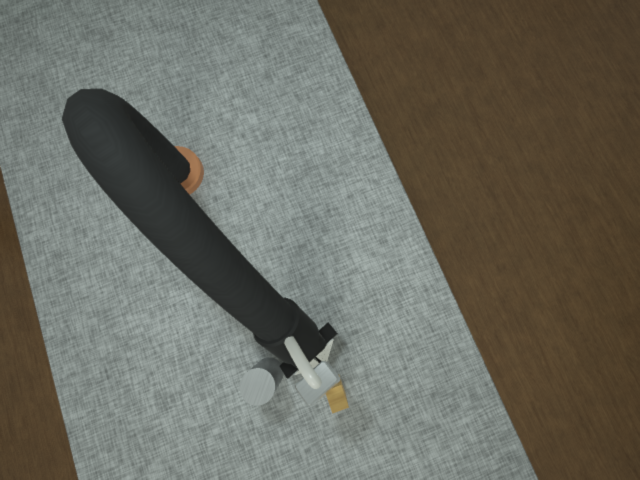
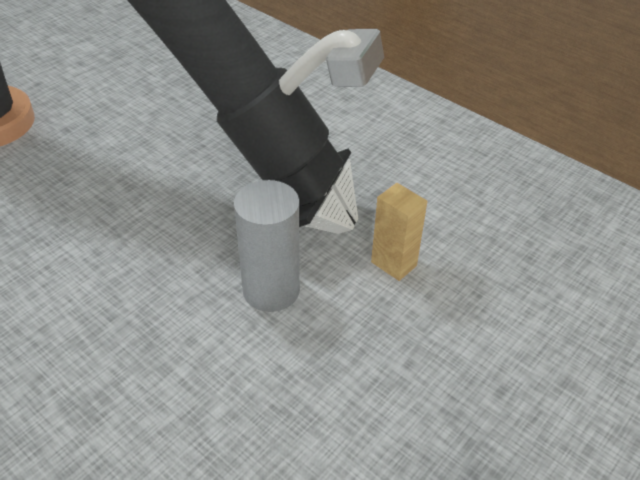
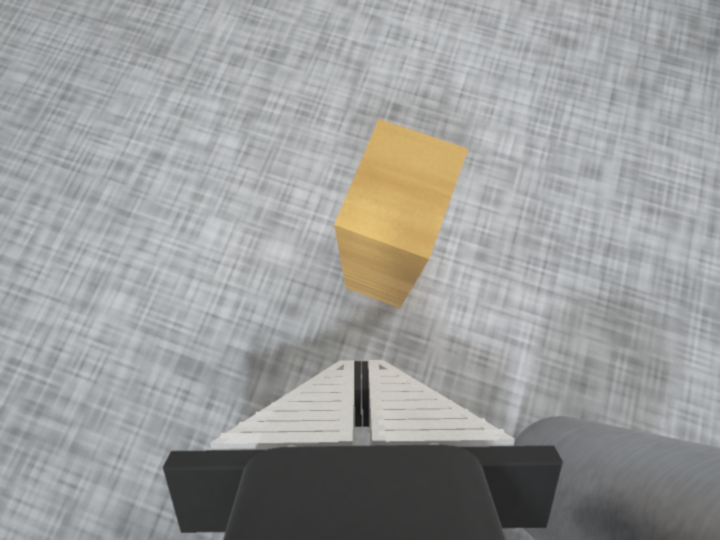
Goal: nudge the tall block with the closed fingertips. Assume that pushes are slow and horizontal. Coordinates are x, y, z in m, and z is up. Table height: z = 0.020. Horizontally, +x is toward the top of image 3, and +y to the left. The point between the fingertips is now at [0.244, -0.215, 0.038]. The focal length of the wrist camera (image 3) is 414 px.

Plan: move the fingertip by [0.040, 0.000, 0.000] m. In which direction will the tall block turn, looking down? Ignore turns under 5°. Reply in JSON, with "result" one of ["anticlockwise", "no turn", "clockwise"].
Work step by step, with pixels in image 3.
The push goes from [361, 378] to [361, 269].
In image 3, it goes mostly up.
The center of mass is at [391, 235]. Projected to the push's height, it's at [388, 252].
The push's line passes left of the center of mass.
Pushing up, left of the center of mass, turns it clockwise.
Answer: {"result": "clockwise"}
